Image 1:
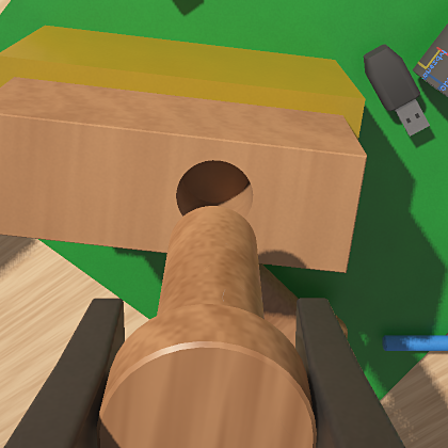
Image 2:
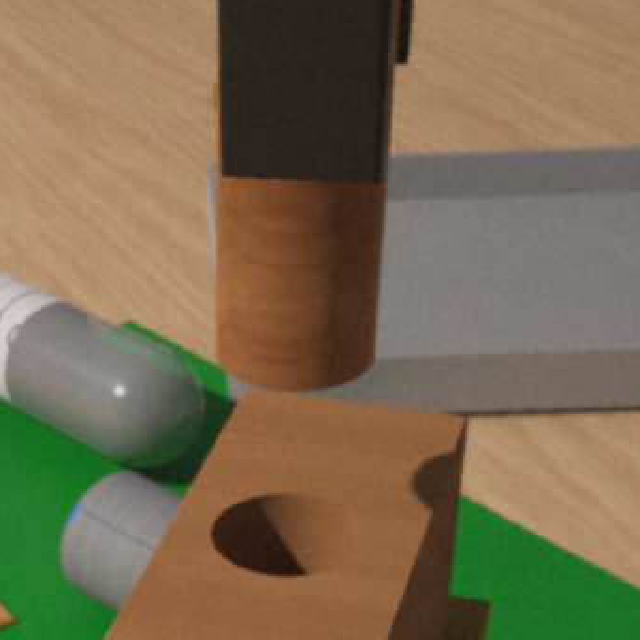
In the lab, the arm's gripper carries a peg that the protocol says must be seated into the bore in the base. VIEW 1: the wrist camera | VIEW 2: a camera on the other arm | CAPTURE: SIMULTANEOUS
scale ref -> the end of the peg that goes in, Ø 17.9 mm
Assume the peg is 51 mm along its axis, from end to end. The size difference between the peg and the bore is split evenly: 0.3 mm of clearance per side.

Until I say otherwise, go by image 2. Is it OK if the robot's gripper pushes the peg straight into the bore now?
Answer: Yes. It's lined up and straight, so push it straight in.
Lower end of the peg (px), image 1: (212, 246)
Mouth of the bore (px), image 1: (214, 196)
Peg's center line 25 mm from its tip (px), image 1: (210, 319)
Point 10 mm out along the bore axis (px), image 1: (214, 214)
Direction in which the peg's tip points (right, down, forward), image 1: [0.00, -0.22, 0.98]
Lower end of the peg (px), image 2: (294, 352)
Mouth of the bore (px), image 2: (286, 533)
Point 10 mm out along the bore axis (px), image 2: (289, 462)
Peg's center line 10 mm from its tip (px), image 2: (298, 269)
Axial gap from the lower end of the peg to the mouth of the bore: 0.0243 m
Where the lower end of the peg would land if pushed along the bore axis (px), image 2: (288, 533)
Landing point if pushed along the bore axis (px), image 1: (214, 197)
